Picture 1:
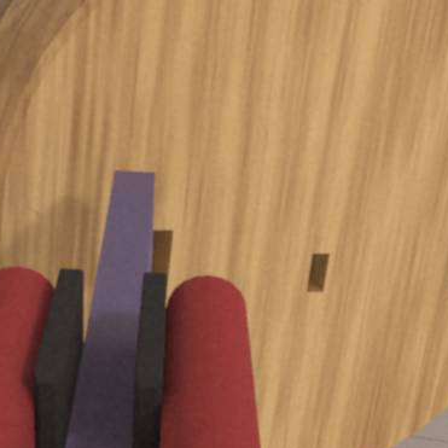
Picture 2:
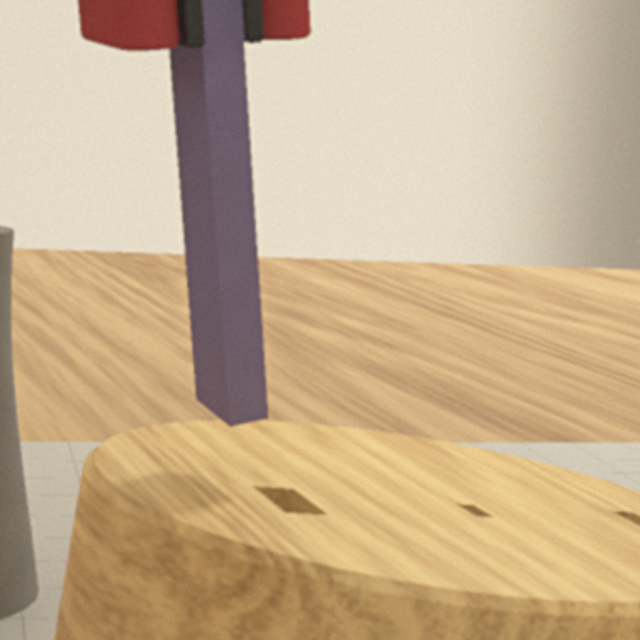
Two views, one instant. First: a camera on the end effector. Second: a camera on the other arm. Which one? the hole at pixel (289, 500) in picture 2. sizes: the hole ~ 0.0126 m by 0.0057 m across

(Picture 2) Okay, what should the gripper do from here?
Tilt the held object's back end 13° right and 11° away from the camera, pivoting on its tip. Twist it 4° clockwise, as seen from its back end. Move the held object 9.2 mm right and 8.4 mm towards the camera. Then push it straight in.
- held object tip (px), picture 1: (134, 214)
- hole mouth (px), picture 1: (150, 271)
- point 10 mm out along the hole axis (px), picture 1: (168, 296)
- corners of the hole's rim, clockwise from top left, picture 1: (134, 229), (173, 230), (164, 311), (127, 311)
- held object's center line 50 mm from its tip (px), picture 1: (110, 413)
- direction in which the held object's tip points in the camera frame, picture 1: [-0.03, -0.49, 0.87]
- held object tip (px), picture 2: (231, 409)
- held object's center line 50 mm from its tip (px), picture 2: (203, 21)
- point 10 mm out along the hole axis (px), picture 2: (303, 422)
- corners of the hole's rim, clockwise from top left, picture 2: (251, 486), (293, 488), (328, 515), (285, 512)
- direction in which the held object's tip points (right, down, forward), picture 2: [0.02, 0.97, 0.26]
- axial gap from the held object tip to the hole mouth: 8.8 mm
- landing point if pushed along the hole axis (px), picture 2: (220, 475)
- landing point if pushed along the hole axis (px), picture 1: (119, 196)
